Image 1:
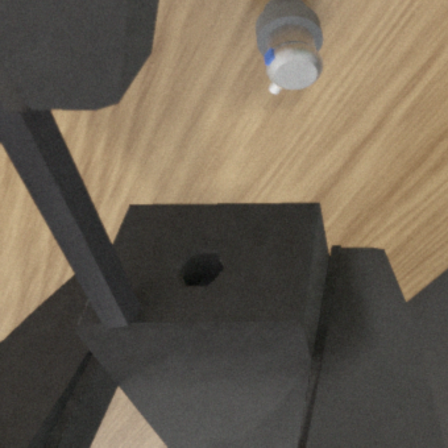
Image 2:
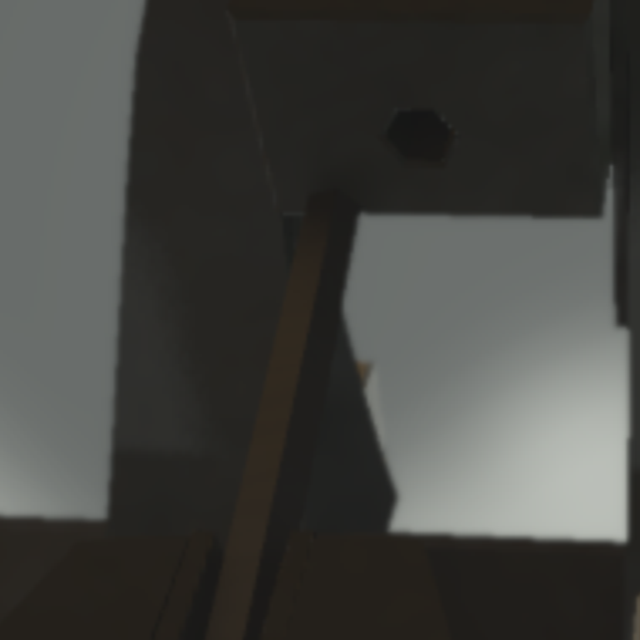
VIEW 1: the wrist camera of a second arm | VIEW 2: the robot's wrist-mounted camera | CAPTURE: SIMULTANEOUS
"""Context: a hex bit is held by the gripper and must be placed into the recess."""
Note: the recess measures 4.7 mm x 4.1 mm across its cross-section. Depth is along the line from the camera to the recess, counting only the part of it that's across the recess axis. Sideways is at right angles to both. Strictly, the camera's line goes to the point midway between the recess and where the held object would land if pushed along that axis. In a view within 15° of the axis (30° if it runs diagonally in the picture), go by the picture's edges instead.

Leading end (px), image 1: (120, 312)
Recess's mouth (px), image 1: (201, 267)
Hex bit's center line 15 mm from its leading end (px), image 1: (72, 218)
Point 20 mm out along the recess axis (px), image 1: (141, 132)
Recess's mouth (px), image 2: (419, 138)
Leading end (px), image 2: (333, 209)
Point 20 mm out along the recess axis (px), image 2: (357, 352)
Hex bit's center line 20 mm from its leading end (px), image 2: (287, 427)
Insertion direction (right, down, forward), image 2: [0.05, -0.67, 0.74]
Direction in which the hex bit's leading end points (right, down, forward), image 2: [-0.03, -0.67, 0.74]
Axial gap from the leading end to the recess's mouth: 1 mm
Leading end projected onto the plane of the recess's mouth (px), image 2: (335, 203)
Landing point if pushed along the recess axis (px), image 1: (122, 315)
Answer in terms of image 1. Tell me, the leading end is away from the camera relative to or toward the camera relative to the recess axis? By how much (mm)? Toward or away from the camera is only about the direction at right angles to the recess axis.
0 mm
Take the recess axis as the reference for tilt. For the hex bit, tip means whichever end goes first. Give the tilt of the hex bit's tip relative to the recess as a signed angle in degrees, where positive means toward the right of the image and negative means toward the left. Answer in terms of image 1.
-4°
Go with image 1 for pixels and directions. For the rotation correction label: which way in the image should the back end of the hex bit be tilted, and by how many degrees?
Left, 4°
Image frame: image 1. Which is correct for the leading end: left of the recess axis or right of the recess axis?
Left
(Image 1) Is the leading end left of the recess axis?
Yes
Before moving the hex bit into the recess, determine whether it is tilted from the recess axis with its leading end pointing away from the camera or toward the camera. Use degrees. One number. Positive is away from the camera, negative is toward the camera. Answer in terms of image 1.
3
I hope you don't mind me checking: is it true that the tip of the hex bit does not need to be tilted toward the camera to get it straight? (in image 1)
No
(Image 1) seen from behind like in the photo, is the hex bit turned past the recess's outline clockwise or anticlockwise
anticlockwise
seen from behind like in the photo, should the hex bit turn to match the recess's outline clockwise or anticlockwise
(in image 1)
clockwise
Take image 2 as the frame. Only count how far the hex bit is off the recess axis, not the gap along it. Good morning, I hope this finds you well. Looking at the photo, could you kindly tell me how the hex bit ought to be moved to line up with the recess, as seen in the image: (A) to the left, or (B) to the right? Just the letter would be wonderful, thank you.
B
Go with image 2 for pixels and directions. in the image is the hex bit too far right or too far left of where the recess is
too far left
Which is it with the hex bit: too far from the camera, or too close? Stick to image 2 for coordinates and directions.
Too far from the camera, 8 mm.
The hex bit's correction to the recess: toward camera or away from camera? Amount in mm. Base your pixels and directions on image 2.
Toward camera, 8 mm.
